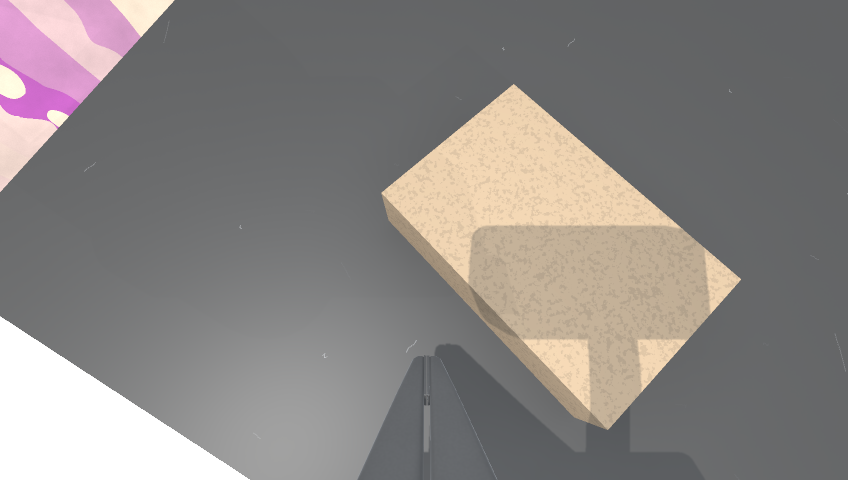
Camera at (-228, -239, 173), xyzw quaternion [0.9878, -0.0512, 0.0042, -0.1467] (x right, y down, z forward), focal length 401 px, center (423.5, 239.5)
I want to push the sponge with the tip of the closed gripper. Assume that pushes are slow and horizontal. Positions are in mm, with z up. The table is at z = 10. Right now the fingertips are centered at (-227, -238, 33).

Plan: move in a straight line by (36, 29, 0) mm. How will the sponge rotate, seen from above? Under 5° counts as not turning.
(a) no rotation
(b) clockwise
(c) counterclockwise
a

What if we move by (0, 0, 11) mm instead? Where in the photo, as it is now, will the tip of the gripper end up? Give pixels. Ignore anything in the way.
(426, 359)

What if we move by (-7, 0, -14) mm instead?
(408, 362)

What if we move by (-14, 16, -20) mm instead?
(387, 320)

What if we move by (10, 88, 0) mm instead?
(427, 128)
